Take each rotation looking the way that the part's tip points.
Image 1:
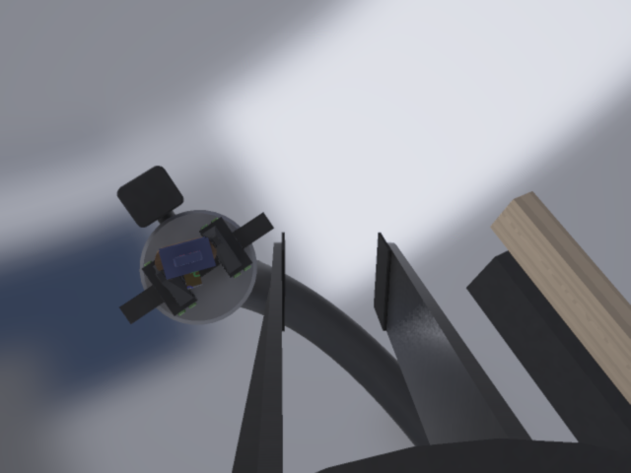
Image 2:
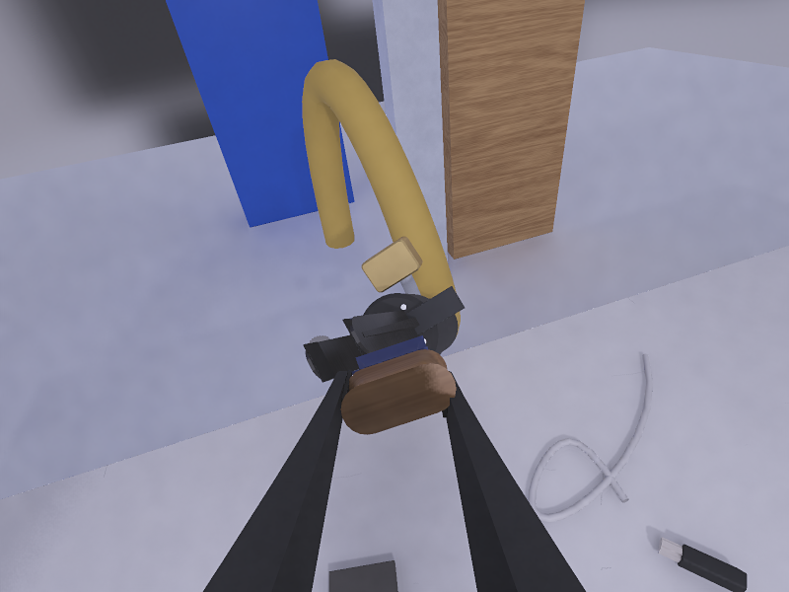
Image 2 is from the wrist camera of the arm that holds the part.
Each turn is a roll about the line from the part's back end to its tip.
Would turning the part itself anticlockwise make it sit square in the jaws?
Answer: No

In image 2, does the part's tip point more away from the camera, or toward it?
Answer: Away

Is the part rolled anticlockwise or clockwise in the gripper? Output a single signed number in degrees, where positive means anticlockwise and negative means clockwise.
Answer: 18
